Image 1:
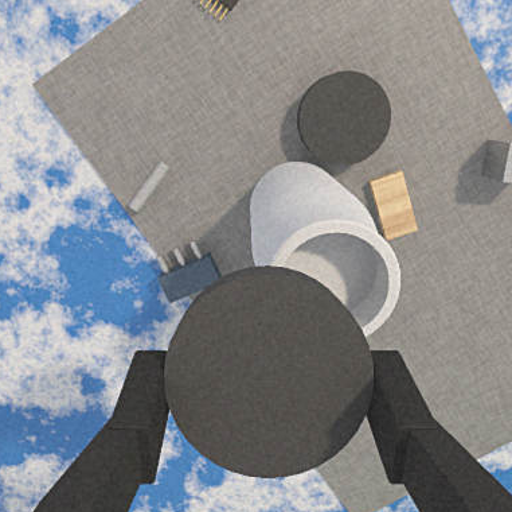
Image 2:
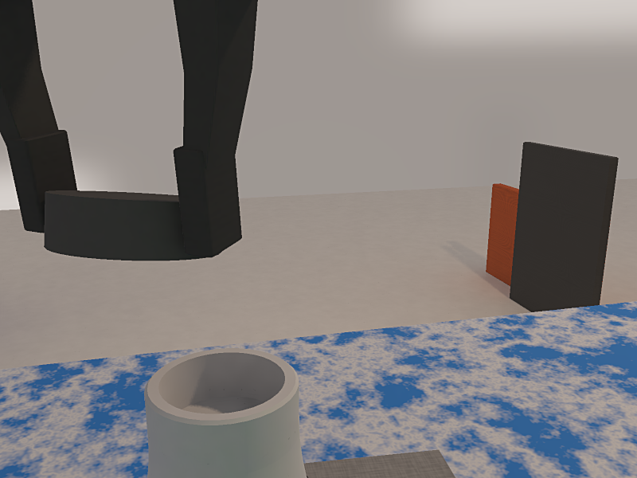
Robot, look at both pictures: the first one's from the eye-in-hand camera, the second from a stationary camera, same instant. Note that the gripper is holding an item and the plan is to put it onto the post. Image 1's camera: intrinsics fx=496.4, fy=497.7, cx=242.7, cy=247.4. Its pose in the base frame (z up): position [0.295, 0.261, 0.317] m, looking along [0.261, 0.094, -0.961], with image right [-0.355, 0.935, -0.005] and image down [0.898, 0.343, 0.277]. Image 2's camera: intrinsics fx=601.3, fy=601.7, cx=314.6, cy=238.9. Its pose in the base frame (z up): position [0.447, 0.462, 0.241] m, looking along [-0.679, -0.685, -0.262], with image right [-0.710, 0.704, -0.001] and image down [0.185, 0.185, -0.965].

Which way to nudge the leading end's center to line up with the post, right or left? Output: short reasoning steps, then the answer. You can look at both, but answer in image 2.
Leading end at (136, 248), post at (222, 380)
Gap along the axis ≈ 43.2 mm
Pushed straight on, it lands at (146, 371)
Its miss has a component of 75.5 px left
Scale that way ≈ 3.1 px/mm
Offset = 75.5 / 3.1 = 24.4 mm
Final answer: Right
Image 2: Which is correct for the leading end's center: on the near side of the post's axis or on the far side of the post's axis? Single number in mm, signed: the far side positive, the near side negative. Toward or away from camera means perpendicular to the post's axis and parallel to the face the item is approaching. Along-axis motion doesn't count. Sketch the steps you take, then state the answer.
Image 2: leading end at (136, 248), post at (222, 380)
Image 1: leading end at (266, 357), post at (333, 286)
Let g be the gap along the axis, d the offset away from image 2's camera, and s the offset to the right in image 2
s ≈ -24.4 mm
In image 2 it looks 42.8 mm out along the axis: 0.88 g + 0.47 d + 0.03 s = 42.8
In image 1 it looks 10.4 mm out along the axis: 0.39 g - 0.9 d - 0.18 s = 10.4
Solving: g = 43.1 mm, d = 12.0 mm
Final answer: +12.0
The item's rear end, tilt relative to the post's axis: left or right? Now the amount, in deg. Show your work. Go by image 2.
Leading end at (136, 248)
10 mm back along its center line: (137, 217)
If it were straight, that would be at (133, 217)
The difference has a component of 3.4 px right
At about 3.31 px/mm, that's 3.4 / 3.31 = 1.0 mm
Its rear end leans asin(1.0 / 10) = 6° that way, so its leading end points left
Final answer: Right, 6 degrees
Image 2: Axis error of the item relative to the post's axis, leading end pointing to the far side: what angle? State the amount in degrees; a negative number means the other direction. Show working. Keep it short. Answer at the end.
If it were straight, the item would be seen about 75° from end-on
It's seen about 83° from end-on
Its rear end leans 83 - 75 = 8° to the far side, so its leading end points to the near side
Final answer: -8
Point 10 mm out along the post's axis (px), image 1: (338, 296)
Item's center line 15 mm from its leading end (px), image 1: (268, 376)
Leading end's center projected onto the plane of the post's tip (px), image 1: (261, 300)
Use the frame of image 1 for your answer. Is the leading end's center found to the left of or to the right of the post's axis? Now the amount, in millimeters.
Left, 27.0 mm
